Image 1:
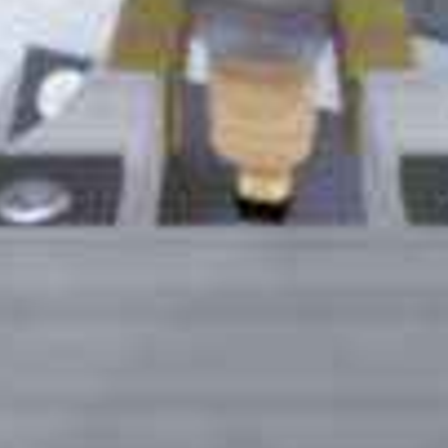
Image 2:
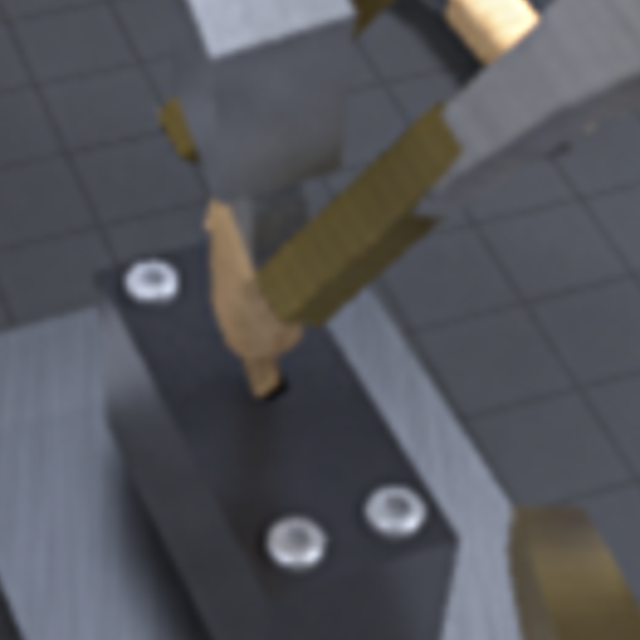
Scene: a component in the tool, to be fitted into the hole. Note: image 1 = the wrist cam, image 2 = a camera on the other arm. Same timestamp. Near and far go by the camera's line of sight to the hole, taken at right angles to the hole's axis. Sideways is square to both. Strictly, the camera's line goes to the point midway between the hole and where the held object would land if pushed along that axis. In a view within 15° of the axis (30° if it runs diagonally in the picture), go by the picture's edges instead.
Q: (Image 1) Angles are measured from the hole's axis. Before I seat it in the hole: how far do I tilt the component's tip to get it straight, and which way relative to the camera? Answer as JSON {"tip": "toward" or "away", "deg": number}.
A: {"tip": "toward", "deg": 9}
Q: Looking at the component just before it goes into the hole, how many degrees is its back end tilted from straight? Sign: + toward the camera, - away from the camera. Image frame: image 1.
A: +9°
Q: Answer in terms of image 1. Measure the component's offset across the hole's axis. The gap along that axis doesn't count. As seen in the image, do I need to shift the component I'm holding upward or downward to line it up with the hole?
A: downward
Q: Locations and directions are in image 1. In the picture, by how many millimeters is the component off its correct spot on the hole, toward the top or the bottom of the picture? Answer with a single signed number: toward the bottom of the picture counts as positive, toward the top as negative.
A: -1.8 mm
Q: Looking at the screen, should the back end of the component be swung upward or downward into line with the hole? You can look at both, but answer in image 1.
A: downward
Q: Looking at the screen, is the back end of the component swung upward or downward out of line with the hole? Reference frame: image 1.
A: upward
